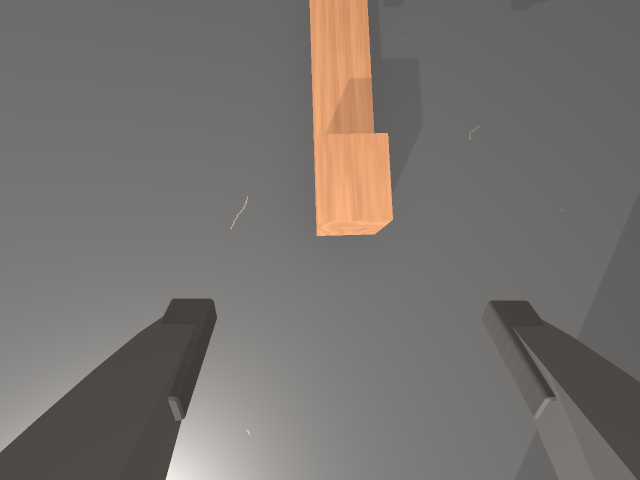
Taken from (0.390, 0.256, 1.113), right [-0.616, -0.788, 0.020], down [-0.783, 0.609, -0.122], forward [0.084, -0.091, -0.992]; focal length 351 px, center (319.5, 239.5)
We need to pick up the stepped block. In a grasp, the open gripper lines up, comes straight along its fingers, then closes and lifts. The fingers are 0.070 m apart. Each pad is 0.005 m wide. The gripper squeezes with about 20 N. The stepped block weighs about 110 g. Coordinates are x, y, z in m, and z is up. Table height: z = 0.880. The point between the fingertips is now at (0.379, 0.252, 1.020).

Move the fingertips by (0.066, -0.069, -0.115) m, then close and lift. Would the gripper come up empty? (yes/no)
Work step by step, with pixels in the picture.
Open fingertips: (294, 140) and (407, 142)
Their height above the table: 0.025 m
Way in: clear.
The fingers overlap it by 0.040 m from their tips.
Width at the pads: 0.038 m
Once gripped, the pads press on it head-on.
Weight: about 110 g
Center of mass: (344, 135)
The pads can hold that.
Answer: no

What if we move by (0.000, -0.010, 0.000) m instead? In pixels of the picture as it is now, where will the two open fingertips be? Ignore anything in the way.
(246, 285) and (510, 287)

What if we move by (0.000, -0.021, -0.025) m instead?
(286, 264) and (492, 266)

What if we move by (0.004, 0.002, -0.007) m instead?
(207, 300) and (455, 302)

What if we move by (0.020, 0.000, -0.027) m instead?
(201, 254) and (407, 256)
